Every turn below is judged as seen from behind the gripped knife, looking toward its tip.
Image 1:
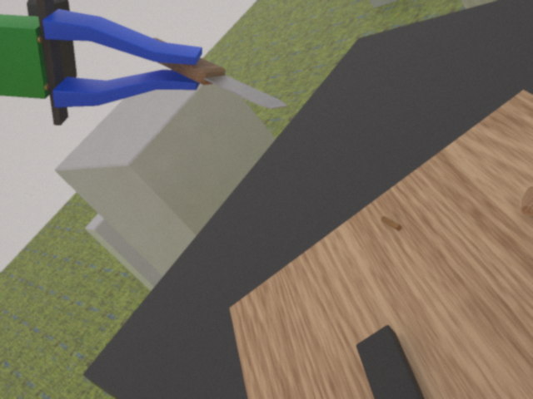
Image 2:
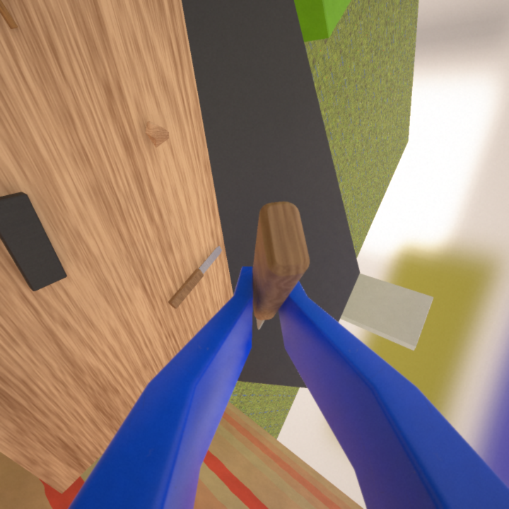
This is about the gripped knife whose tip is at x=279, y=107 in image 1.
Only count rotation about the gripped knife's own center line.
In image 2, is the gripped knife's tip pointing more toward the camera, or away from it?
away

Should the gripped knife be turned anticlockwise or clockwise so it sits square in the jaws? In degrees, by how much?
clockwise, 9°
